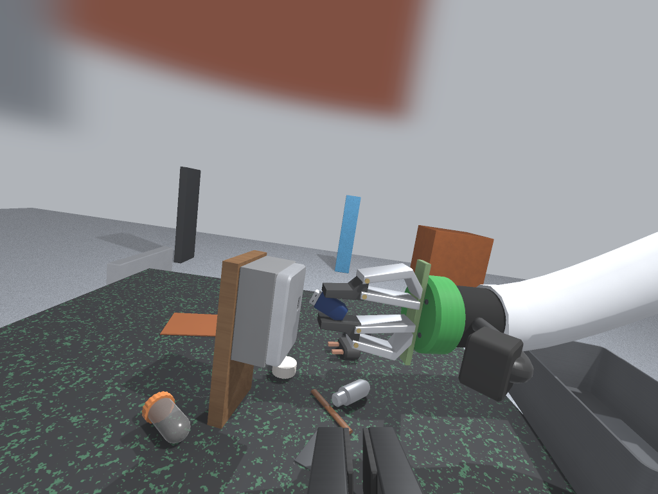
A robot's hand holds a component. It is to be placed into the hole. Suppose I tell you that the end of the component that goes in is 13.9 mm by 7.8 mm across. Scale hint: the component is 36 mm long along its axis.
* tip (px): [312, 295]
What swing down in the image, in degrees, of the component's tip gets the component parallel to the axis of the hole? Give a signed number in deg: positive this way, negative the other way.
19
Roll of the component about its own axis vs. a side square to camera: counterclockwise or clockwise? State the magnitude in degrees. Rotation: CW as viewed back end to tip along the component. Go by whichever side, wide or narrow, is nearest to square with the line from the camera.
Unclear from this view: probably between 18 deg counterclockwise and 50 deg counterclockwise. A closer look or another angle would help.
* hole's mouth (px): [298, 303]
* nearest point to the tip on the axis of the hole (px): [311, 306]
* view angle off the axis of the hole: 78 deg
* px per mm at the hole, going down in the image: 1.0
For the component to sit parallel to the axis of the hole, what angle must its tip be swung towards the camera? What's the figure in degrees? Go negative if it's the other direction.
-6
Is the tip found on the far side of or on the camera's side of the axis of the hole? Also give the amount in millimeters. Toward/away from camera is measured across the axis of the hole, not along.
Hard to tell from this view: somewhere between 11 mm to the camera's side and 8 mm to the far side. A closer look or another angle would help.
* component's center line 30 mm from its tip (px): [339, 311]
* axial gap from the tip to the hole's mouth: 13 mm
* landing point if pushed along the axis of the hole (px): [299, 292]
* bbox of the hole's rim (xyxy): [296, 295, 300, 311]
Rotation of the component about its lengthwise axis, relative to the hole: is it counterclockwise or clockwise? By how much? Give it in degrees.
Unclear from this view: somewhere between 28 deg clockwise and 4 deg counterclockwise. A closer look or another angle would help.
